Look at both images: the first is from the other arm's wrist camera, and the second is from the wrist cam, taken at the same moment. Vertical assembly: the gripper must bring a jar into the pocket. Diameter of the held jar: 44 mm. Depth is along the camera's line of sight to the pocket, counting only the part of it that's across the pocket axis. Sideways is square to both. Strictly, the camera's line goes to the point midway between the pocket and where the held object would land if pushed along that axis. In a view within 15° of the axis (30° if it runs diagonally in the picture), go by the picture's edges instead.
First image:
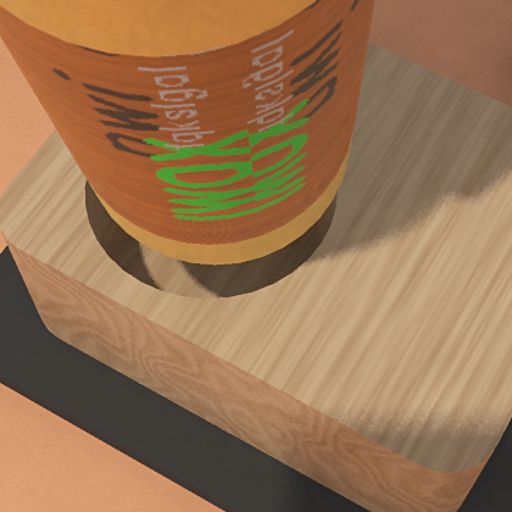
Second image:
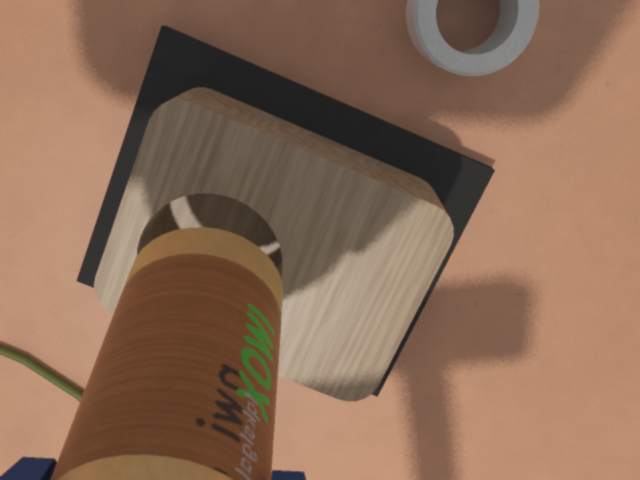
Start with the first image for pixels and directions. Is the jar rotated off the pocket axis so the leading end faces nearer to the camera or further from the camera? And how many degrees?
Further, 16°
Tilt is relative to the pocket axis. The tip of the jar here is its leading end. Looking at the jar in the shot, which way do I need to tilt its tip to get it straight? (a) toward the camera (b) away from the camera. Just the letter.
a
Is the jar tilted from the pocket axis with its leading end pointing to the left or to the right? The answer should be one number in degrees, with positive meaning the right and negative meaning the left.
3
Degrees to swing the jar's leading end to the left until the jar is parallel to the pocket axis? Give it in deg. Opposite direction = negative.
3
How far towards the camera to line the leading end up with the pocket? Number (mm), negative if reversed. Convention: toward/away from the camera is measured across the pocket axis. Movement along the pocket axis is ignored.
-1.4
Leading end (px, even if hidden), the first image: (217, 138)
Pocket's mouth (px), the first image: (211, 187)
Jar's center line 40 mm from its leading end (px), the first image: (195, 21)
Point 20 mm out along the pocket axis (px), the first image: (205, 116)
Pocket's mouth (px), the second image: (209, 264)
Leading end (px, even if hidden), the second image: (207, 286)
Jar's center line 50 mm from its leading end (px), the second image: (178, 422)
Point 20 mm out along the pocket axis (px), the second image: (197, 288)
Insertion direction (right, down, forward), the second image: [0.01, -0.32, 0.95]
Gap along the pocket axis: 15.9 mm
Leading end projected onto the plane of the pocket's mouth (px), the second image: (216, 267)
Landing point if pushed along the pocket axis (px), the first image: (222, 193)
